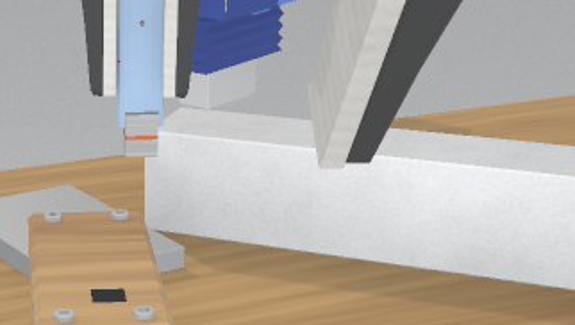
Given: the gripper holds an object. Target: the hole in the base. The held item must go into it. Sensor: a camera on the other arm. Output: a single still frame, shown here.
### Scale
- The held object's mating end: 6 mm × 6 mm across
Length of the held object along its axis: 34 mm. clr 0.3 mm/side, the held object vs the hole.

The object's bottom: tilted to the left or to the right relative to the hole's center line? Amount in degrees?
0 degrees
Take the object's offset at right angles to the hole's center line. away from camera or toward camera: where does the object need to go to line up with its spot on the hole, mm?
toward camera, 2.9 mm
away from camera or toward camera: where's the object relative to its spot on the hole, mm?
away from camera, 2.9 mm
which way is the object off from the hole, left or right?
right
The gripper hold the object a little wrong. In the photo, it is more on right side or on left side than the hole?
Right side
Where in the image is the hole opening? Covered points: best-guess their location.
(108, 295)
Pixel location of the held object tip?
(140, 152)
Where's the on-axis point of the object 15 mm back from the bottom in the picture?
(141, 73)
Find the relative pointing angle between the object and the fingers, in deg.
6
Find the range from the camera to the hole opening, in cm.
27.5 cm
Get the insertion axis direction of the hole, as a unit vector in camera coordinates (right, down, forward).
[0.04, 0.91, 0.42]
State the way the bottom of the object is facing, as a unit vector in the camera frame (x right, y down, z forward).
[0.04, 0.91, 0.42]
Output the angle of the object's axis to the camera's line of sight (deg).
73
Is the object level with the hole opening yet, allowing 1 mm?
no
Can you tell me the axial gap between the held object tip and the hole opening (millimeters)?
27.8
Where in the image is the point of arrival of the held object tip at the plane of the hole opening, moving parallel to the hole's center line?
(139, 289)
